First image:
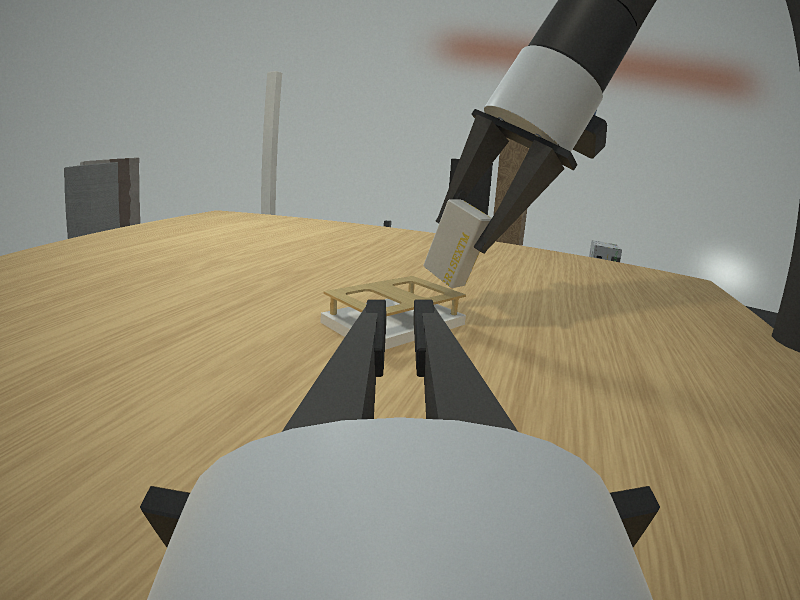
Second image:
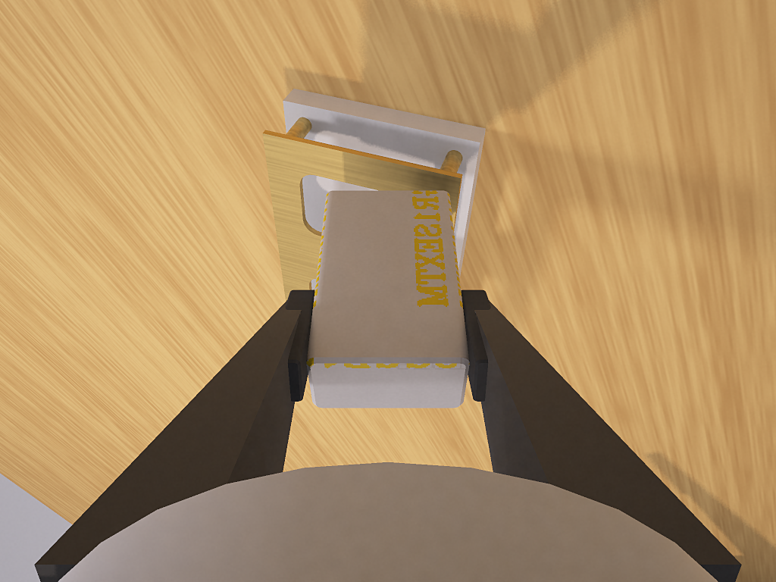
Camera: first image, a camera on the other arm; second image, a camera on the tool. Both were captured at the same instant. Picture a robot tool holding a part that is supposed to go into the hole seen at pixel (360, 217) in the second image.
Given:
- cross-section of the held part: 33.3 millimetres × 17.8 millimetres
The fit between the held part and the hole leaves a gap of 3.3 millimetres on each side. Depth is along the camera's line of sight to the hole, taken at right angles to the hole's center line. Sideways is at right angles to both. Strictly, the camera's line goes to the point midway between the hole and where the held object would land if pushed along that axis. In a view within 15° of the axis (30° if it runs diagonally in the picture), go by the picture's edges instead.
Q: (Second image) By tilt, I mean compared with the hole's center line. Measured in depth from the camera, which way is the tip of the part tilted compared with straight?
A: Away from the camera

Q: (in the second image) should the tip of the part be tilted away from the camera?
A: no

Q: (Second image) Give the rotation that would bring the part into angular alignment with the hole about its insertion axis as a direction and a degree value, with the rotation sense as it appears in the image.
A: clockwise 2 deg

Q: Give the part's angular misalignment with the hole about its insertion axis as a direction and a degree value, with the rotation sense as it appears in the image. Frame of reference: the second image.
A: anticlockwise 2 deg

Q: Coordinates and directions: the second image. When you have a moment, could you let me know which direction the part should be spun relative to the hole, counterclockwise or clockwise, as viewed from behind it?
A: Clockwise

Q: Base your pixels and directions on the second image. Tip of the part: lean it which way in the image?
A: Right

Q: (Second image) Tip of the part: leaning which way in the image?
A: Left

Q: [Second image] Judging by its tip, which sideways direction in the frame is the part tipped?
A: Left

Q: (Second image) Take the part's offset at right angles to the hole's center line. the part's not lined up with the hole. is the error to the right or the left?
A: to the right

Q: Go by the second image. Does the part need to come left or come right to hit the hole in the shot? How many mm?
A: Left, 6.7 mm

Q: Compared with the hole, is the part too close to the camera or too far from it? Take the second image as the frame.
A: Too close

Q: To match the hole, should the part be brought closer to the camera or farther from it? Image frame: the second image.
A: Farther

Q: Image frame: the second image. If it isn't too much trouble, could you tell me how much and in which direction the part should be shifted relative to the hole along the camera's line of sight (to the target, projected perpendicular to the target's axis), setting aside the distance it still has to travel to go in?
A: 17.7 mm away from the camera
